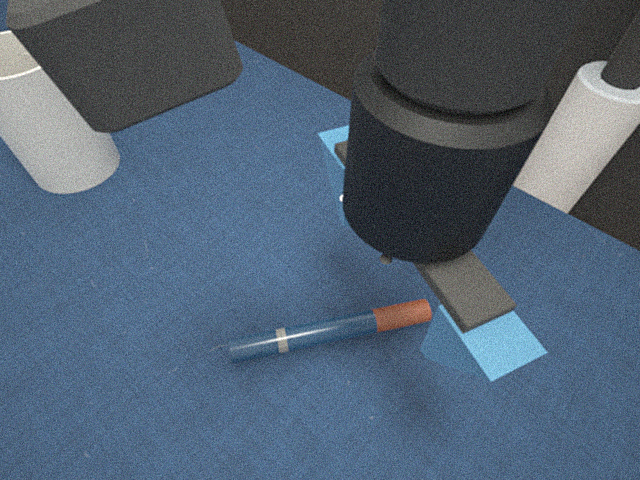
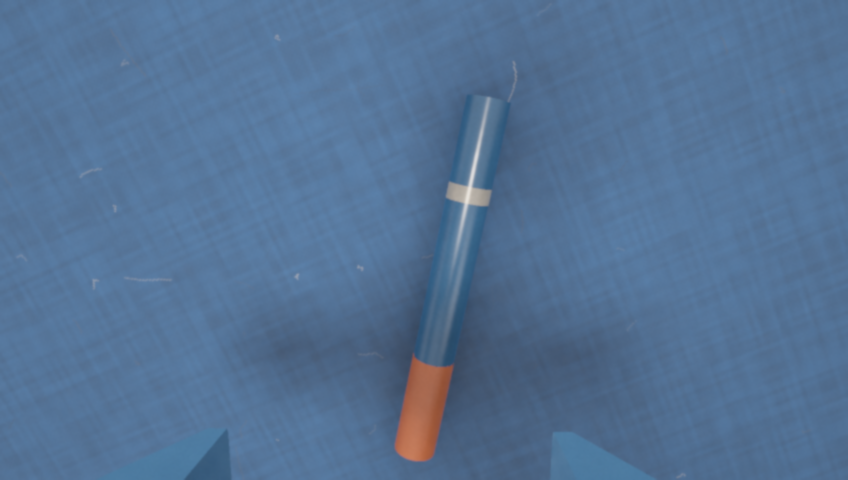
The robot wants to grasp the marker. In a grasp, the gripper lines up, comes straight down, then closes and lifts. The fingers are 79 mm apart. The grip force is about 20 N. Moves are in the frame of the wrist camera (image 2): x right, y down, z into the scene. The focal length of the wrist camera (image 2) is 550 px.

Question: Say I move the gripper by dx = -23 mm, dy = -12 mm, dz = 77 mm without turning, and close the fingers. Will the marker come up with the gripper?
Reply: No.

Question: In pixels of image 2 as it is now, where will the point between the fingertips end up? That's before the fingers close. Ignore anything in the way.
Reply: [342, 347]

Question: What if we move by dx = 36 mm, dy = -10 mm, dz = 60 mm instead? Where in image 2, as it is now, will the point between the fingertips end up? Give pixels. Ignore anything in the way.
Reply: [503, 362]

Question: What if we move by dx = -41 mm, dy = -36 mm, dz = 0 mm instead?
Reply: [224, 312]

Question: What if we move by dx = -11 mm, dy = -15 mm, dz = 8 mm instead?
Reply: [349, 388]

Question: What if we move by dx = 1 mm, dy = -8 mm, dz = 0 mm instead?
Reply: [392, 425]
